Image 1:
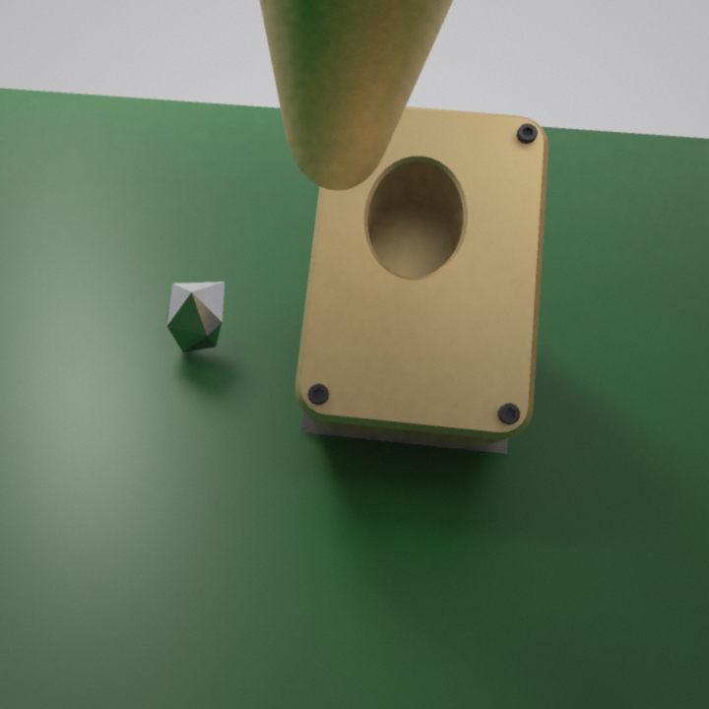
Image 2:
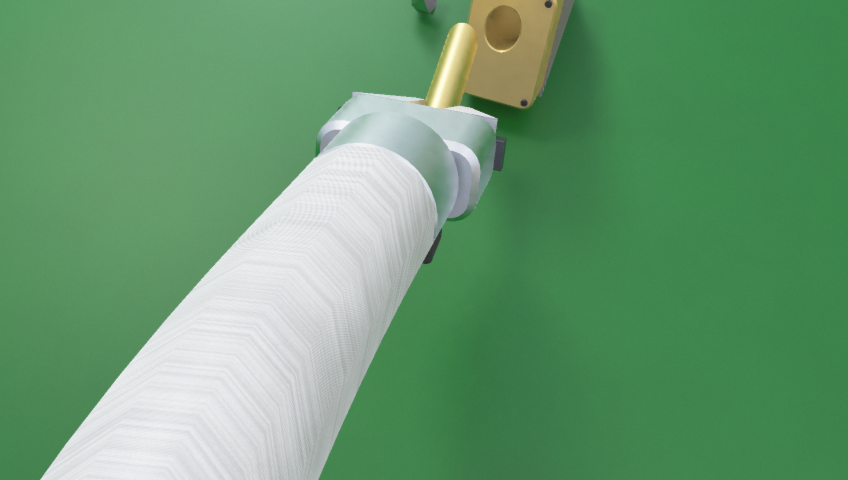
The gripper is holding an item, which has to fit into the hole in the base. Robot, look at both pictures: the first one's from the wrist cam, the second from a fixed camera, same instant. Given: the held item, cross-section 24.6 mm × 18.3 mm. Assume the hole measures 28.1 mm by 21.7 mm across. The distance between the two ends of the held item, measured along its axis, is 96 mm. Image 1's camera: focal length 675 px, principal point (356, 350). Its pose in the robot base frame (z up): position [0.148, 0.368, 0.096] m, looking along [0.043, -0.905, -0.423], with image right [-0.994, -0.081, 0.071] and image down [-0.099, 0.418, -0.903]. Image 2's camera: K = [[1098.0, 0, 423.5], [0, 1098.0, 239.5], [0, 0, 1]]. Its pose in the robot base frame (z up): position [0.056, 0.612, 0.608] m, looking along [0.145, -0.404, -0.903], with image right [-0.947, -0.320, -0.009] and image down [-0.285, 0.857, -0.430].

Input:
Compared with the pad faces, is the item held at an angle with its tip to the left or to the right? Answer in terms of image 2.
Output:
Left
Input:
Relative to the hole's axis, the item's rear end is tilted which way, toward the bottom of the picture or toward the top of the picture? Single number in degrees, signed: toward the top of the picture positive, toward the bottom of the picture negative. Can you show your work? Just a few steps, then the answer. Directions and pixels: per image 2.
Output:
Tip at (462, 40)
50 mm back along its center line: (447, 89)
If it were straight, that would be at (441, 67)
The difference has a component of 22.6 px toward the bottom of the picture
At about 1.75 px/mm, that's 22.6 / 1.75 = 12.9 mm
Its rear end leans asin(12.9 / 50) = 15° that way, so its tip points toward the top of the picture
So: -15
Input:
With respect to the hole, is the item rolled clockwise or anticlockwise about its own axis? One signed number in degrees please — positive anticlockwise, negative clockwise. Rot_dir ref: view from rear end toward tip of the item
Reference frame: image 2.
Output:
5
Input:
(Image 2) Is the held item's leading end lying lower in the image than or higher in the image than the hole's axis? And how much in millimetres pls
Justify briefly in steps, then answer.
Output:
Tip at (462, 40), hole at (502, 28)
Gap along the axis ≈ 39.0 mm
Pushed straight in, it lands at (477, 21)
Its miss has a component of 5.7 px toward the top of the picture
Scale that way ≈ 1.6 px/mm
Offset = 5.7 / 1.6 = 3.6 mm
So: 3.6 mm higher
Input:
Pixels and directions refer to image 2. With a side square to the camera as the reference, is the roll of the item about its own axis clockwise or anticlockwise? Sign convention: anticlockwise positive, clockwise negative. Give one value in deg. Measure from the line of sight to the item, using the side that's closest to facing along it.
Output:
12
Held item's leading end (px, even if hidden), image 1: (337, 118)
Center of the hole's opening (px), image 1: (415, 216)
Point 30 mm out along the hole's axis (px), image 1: (425, 155)
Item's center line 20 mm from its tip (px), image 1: (341, 80)
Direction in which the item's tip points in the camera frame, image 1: [-0.06, -0.07, 1.00]
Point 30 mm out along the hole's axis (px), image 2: (492, 43)
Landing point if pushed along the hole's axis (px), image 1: (346, 207)
